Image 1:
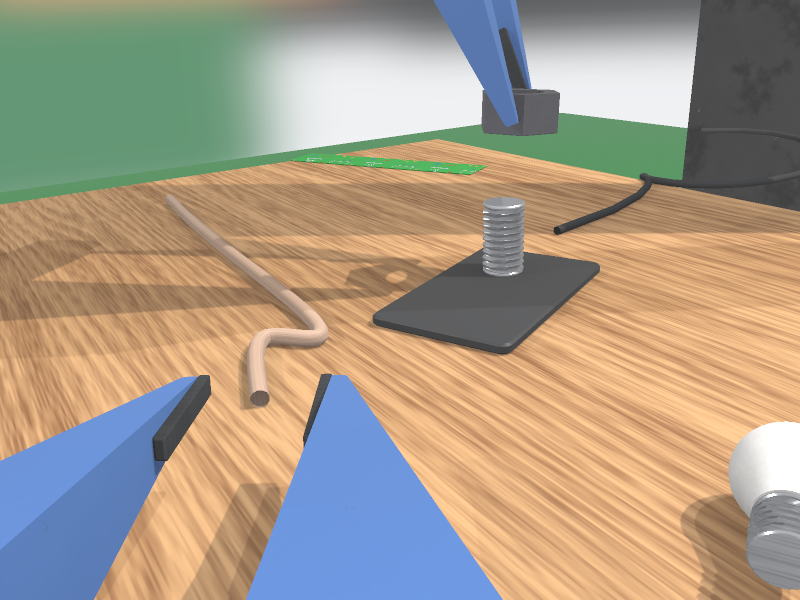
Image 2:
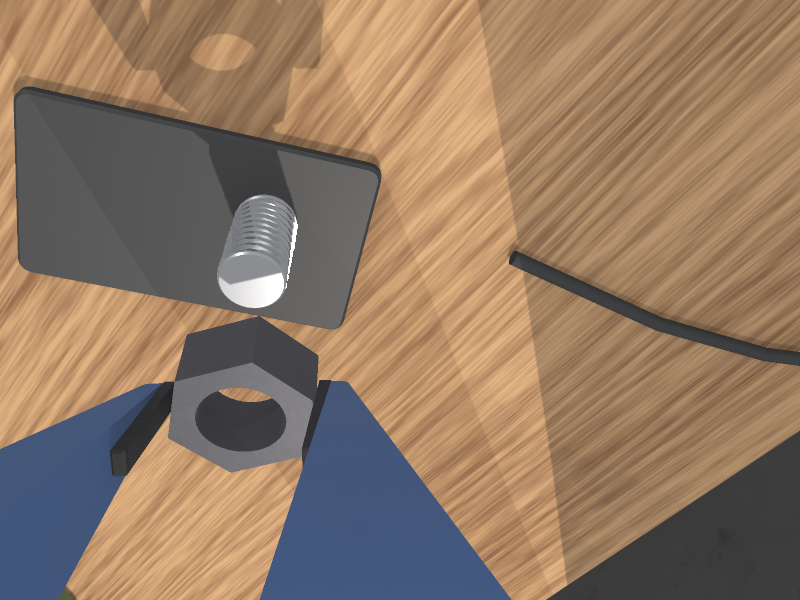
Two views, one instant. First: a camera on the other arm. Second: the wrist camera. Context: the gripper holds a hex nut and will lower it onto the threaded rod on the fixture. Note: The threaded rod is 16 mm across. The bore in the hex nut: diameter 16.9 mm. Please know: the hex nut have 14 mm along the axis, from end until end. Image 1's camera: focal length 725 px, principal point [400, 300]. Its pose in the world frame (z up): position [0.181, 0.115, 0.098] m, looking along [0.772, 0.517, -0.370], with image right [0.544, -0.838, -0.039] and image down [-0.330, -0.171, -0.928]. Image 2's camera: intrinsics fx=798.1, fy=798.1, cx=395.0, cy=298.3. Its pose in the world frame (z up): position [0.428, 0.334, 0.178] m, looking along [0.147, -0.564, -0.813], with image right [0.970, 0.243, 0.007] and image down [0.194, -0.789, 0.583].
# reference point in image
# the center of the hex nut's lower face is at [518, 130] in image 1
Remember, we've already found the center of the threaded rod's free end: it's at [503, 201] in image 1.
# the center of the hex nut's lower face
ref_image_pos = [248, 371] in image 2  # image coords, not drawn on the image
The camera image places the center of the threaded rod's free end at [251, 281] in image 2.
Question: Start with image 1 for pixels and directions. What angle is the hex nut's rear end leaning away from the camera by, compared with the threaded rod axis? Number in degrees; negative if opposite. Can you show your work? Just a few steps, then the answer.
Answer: If it were straight, the hex nut would be seen about 81° from end-on
It's seen about 83° from end-on
Its rear end leans 83 - 81 = 2° away from the camera, so its leading end points towards the camera
So: 2
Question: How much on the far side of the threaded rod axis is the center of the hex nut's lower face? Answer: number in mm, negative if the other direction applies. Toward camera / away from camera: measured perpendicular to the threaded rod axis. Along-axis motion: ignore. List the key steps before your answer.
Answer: Image 1: leading end at [518, 130], threaded rod at [503, 201]
Image 2: leading end at [248, 371], threaded rod at [251, 281]
Let g be the gap along the axis, d the offset away from image 1's camera, and s the offset to the right in image 1
s ≈ 4.7 mm
In image 1 it looks 25.2 mm out along the axis: 0.97 g + 0.24 d = 25.2
In image 2 it looks 3.7 mm across the axis (right is positive): 0.88 d + 0.47 s = 3.7
Solving: g = 25.6 mm, d = 1.7 mm
So: 1.7
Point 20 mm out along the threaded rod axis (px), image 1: [504, 147]
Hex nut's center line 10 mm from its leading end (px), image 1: [519, 102]
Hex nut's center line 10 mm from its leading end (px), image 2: [243, 407]
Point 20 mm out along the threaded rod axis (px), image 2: [237, 337]
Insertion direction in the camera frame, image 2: [-0.01, -0.58, 0.81]
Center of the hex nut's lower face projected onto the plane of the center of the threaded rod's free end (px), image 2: [264, 297]
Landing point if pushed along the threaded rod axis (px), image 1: [516, 200]
